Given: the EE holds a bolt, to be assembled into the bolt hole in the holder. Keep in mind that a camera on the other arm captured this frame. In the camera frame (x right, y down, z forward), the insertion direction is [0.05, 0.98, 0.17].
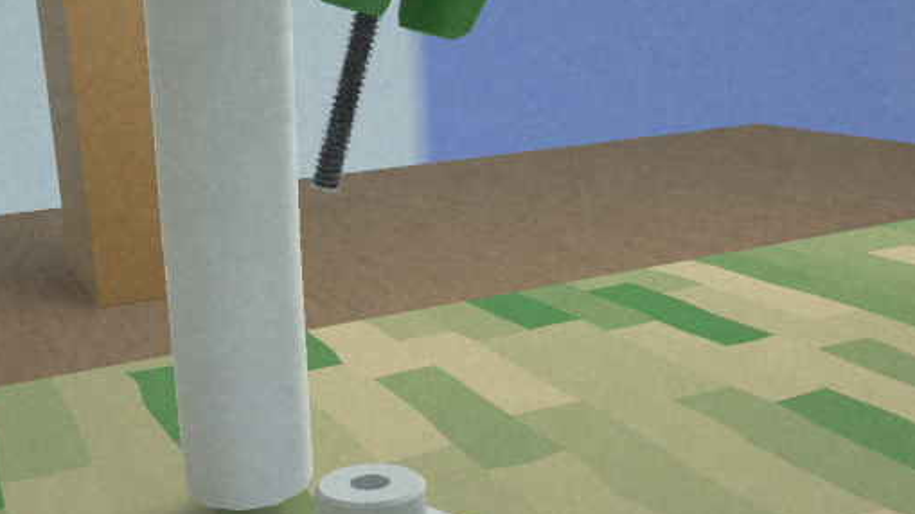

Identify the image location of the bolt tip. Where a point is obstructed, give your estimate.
(324, 188)

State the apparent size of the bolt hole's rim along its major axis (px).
41 px

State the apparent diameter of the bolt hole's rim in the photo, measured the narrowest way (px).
16 px

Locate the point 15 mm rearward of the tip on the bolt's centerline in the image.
(363, 31)

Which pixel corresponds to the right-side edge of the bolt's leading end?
(339, 192)

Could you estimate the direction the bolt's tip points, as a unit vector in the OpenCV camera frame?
[-0.25, 0.95, 0.18]

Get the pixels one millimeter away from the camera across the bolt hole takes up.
4.1

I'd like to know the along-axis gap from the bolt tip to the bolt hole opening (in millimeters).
26.7 mm

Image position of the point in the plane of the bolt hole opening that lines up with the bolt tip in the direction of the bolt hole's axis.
(339, 457)

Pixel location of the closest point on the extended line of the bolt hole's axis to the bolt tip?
(354, 194)

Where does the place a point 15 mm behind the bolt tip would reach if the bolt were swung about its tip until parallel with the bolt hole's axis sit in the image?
(314, 26)

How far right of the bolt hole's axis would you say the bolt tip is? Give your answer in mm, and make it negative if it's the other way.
-2.8

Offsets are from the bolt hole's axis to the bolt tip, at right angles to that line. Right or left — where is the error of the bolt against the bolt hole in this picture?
Left

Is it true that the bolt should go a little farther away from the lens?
No

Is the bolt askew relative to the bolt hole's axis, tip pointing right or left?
left

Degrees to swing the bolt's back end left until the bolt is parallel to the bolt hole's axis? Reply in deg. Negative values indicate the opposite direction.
+17

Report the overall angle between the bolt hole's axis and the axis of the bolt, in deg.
17 degrees
